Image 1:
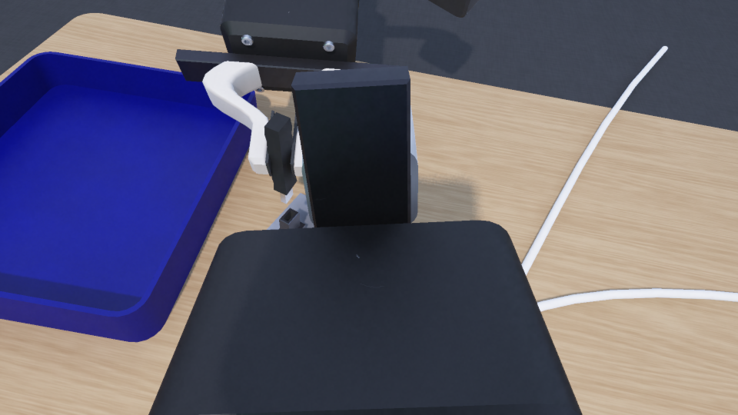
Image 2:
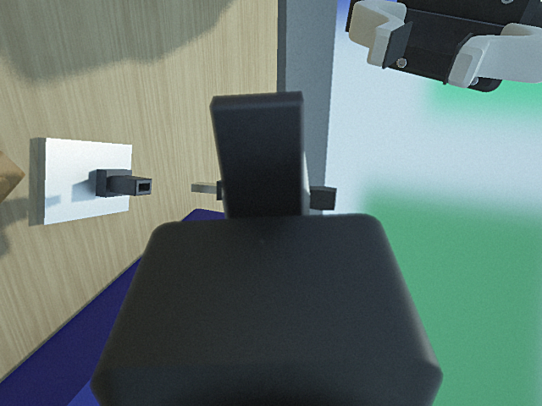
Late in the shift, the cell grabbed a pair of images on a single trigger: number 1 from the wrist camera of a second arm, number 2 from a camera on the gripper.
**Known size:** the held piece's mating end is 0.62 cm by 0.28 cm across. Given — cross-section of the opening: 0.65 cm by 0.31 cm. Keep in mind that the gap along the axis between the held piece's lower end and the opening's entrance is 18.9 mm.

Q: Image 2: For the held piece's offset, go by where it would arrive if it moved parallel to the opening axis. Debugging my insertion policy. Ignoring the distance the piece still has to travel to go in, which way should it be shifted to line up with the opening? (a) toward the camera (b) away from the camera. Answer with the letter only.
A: a
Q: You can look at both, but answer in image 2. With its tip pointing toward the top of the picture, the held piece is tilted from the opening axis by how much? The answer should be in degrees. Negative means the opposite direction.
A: -3
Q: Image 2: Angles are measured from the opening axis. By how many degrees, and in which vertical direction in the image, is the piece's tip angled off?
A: 3° down
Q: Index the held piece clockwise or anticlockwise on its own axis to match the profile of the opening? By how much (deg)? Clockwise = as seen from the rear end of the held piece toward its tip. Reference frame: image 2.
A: 5° clockwise
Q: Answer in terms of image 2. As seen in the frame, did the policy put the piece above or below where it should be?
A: Above
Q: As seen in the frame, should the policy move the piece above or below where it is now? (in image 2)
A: Below
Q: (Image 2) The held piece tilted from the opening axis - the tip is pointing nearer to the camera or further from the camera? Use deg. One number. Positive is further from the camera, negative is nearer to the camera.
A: -5
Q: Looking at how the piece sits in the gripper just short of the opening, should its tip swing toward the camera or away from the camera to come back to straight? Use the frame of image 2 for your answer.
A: Its tip should swing 5° away from the camera.
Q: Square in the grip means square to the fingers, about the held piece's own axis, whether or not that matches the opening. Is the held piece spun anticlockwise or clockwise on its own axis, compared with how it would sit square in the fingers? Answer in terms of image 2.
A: clockwise
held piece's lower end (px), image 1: [287, 198]
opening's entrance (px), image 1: [289, 215]
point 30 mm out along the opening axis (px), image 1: [285, 175]
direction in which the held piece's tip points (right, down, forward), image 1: [-0.08, 0.55, 0.83]
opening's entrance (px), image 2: [144, 187]
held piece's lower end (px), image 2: [194, 186]
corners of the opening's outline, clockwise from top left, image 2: [138, 183], [150, 182], [149, 190], [138, 191]
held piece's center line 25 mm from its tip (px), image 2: [261, 192]
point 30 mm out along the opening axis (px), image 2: [217, 198]
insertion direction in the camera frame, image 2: [-0.94, -0.15, 0.30]
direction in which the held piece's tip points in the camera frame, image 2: [-0.97, -0.09, 0.21]
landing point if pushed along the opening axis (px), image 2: [150, 179]
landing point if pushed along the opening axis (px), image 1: [289, 222]
